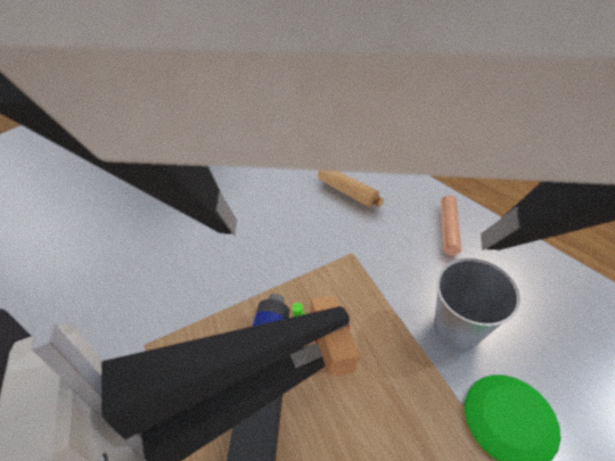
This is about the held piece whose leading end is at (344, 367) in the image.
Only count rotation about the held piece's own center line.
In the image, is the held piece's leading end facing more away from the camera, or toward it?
Toward

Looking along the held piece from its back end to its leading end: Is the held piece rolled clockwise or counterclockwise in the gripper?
Counterclockwise
